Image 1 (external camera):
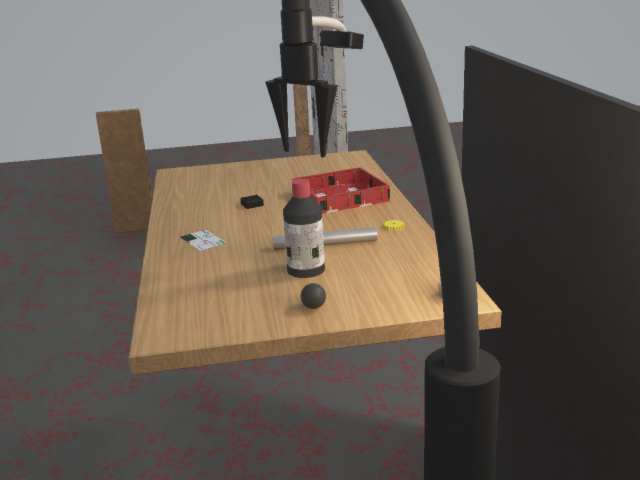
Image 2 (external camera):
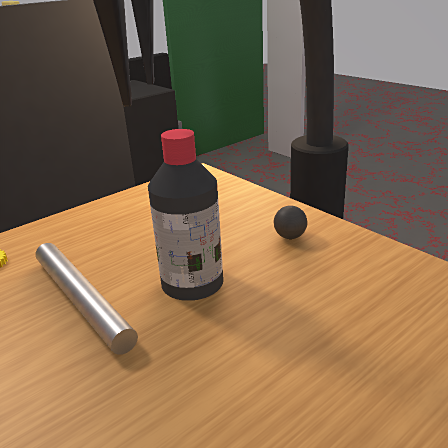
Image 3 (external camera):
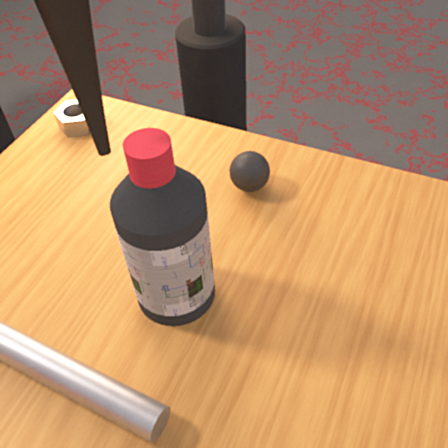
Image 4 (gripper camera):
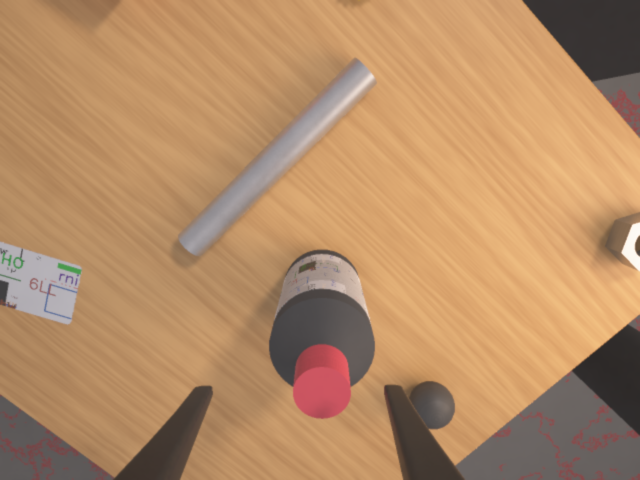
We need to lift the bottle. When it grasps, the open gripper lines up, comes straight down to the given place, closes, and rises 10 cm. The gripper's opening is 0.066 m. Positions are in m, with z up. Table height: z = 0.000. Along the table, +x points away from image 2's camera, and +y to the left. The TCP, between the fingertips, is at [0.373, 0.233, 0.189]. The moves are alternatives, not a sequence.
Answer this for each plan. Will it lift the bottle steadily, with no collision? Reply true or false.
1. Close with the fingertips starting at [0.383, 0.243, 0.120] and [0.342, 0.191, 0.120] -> false
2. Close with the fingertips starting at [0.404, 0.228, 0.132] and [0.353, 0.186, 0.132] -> true
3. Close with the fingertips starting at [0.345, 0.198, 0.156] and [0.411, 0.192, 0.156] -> false
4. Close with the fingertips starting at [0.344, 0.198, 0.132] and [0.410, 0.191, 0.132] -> false
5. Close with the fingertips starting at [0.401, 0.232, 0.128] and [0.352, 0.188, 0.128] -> true
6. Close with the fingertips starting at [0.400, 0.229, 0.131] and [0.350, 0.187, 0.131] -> true
